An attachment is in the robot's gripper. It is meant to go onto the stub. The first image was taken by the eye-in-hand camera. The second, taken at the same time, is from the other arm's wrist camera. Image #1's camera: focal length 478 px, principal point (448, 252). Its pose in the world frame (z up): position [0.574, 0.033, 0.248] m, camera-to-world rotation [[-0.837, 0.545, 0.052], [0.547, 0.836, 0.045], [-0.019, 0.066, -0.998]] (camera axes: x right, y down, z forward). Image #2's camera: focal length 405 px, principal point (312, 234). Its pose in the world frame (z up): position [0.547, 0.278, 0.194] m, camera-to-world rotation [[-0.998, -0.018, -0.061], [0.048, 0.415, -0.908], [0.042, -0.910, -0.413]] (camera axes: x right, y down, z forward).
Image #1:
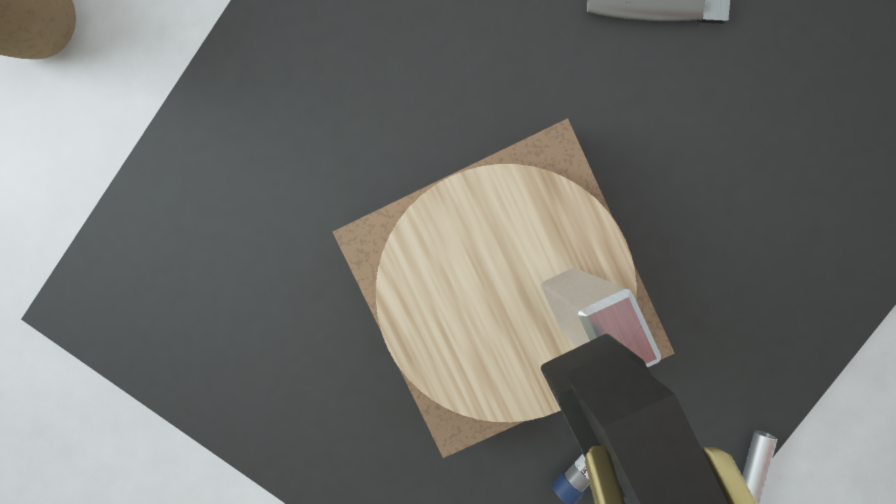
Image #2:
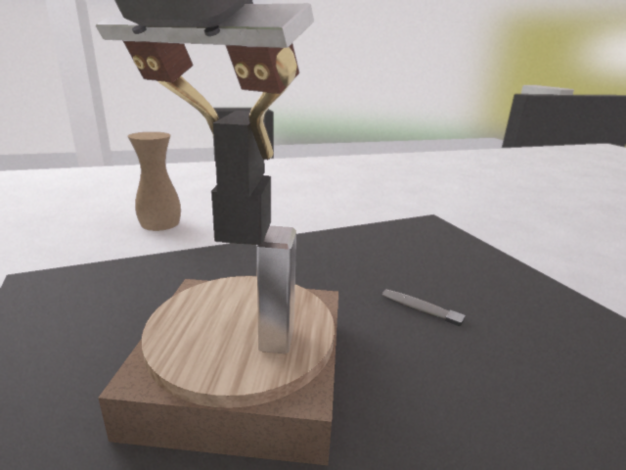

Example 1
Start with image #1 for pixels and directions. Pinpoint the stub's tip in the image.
(622, 337)
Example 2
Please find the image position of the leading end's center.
(595, 393)
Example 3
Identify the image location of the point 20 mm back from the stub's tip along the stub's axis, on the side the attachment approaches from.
(649, 356)
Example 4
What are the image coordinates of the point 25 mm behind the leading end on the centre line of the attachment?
(626, 431)
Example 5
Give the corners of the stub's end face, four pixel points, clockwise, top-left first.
(586, 316), (628, 296), (657, 359), (615, 377)
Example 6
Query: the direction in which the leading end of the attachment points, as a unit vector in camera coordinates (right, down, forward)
[0.02, -0.07, 1.00]
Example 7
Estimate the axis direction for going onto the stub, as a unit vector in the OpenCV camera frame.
[0.02, -0.07, 1.00]
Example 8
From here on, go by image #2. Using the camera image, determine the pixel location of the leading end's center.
(244, 230)
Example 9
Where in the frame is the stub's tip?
(277, 234)
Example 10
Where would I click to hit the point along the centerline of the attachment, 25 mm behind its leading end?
(243, 181)
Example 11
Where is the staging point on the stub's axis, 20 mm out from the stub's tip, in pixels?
(277, 197)
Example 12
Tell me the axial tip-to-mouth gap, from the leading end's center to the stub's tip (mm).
5.0
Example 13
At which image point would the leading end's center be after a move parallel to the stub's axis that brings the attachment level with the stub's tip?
(244, 240)
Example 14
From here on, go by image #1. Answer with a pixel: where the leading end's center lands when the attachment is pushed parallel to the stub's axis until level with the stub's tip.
(590, 387)
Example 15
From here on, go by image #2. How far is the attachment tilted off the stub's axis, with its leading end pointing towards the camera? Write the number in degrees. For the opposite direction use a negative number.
0
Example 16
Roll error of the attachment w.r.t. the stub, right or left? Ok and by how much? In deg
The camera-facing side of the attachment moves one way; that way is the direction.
1° right
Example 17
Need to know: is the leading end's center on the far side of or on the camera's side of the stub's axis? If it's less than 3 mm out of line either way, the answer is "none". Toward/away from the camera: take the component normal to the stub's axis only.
Camera's side
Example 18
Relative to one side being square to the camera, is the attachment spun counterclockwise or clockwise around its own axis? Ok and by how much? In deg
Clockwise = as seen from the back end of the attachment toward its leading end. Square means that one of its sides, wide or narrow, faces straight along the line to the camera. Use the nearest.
13° clockwise
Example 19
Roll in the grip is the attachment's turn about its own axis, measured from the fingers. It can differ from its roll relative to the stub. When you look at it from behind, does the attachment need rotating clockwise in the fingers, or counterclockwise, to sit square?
clockwise
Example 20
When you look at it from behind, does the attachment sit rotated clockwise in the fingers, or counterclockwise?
counterclockwise
